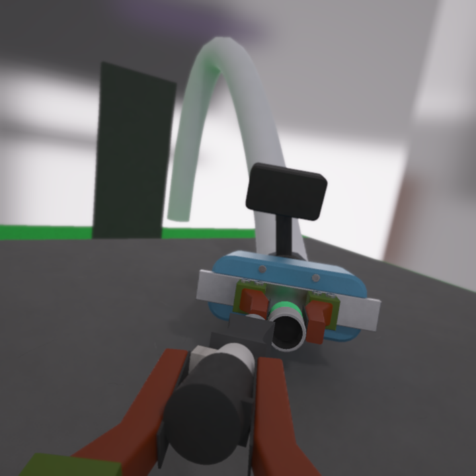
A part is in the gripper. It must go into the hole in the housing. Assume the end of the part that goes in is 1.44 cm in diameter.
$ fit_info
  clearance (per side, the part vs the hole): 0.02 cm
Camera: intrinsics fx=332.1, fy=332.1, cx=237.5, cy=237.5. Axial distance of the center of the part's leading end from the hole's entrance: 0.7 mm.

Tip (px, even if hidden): [253, 329]
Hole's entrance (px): [285, 332]
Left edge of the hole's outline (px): [269, 329]
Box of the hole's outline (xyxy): [268, 315, 302, 349]
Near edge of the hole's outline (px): [287, 316]
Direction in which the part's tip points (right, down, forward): [0.20, -0.01, 0.98]
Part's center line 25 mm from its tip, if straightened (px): [247, 350]
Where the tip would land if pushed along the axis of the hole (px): [253, 329]

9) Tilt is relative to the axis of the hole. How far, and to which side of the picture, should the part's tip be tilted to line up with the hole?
4° to the left
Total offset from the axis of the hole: 14 mm
